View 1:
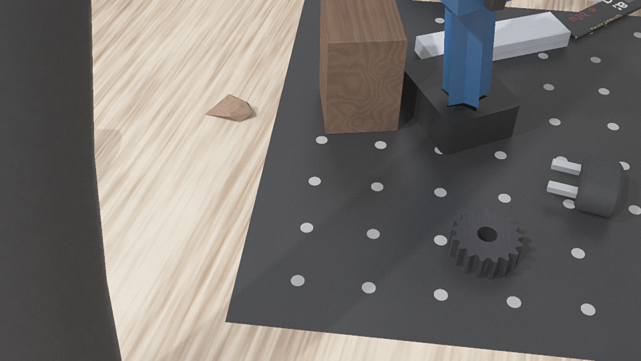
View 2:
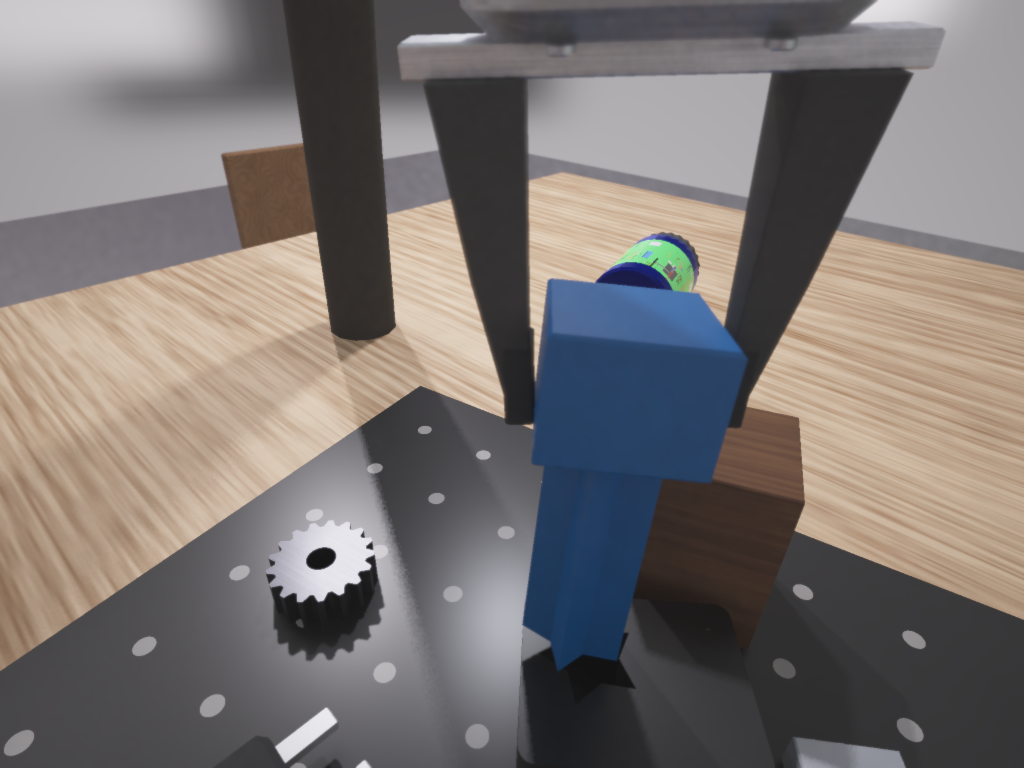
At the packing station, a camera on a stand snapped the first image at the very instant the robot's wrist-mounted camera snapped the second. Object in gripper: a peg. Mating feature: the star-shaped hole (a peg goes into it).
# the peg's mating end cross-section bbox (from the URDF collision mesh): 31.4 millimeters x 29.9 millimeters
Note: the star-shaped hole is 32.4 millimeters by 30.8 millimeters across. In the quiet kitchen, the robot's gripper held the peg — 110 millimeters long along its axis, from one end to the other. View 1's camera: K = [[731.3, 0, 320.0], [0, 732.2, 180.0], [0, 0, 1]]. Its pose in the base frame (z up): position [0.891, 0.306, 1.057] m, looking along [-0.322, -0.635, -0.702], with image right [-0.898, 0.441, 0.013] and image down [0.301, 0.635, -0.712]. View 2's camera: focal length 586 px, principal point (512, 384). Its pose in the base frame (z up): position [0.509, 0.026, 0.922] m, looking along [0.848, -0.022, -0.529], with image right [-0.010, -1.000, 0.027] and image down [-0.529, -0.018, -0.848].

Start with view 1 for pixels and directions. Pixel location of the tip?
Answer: (465, 94)
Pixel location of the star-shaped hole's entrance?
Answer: (463, 97)
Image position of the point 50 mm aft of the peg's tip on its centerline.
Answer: (468, 30)
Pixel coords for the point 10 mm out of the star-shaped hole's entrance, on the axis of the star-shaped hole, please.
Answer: (465, 85)
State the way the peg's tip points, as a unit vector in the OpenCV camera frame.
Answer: [0.09, 0.72, 0.69]
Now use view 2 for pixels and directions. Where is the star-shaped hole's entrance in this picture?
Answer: (590, 656)
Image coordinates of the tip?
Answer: (572, 630)
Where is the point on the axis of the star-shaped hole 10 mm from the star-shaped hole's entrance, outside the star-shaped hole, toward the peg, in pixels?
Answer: (593, 637)
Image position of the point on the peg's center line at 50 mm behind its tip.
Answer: (596, 508)
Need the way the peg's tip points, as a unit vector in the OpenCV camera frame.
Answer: [-0.09, 0.89, 0.45]
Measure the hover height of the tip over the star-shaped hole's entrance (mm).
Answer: 7.9 mm
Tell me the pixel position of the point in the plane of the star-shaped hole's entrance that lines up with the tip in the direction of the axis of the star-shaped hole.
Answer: (570, 645)
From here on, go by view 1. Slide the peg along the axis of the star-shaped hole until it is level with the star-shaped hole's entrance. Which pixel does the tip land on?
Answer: (463, 103)
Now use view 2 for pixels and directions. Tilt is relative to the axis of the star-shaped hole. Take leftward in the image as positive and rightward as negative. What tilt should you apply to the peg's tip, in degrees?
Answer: -2°
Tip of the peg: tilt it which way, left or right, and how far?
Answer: 2° to the right
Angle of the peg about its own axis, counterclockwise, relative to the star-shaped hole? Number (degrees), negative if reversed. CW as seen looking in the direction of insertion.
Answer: 0
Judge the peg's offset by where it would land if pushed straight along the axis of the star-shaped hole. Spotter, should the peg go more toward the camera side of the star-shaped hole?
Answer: Yes
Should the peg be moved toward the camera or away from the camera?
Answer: toward the camera
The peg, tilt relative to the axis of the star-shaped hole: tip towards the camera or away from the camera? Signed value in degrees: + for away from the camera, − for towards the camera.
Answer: -6
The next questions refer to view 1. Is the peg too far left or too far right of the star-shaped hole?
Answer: right
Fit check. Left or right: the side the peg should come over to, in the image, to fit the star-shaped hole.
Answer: Left
